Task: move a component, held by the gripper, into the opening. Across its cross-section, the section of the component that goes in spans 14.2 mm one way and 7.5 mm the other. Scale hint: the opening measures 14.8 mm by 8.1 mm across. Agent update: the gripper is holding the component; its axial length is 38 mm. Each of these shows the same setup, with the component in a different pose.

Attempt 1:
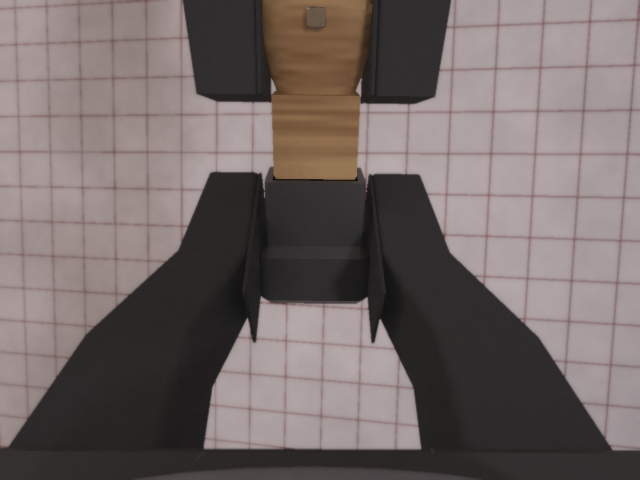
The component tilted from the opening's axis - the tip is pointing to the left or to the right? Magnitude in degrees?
0 deg
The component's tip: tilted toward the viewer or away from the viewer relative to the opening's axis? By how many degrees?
0 deg

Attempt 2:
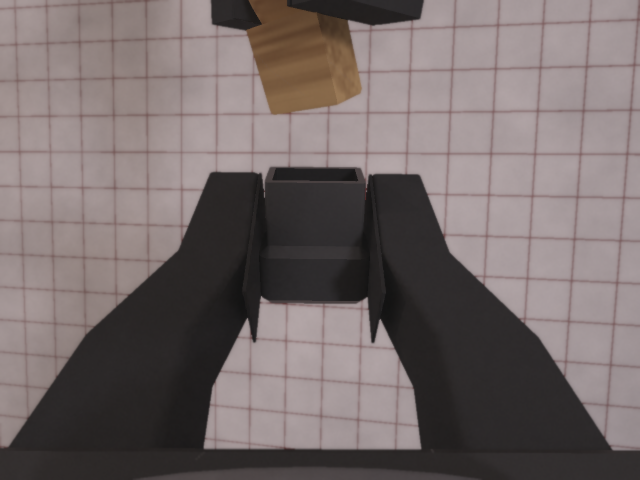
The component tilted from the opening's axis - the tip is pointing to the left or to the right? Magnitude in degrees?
Right, 15 deg
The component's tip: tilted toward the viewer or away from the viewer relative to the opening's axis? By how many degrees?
Away, 1 deg
